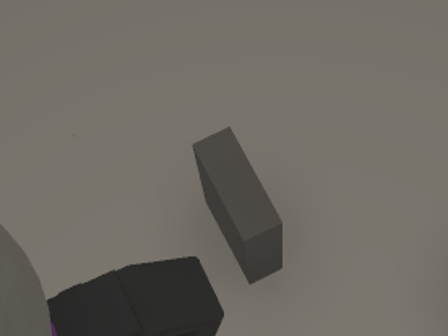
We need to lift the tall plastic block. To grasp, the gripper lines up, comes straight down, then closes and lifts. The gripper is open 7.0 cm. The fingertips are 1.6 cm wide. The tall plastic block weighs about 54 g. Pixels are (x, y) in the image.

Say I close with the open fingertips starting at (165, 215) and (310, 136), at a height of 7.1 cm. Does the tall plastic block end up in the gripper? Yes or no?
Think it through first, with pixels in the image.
Way in: clear.
Between the pads: nothing. They close 0.4 cm short of it.
Answer: No
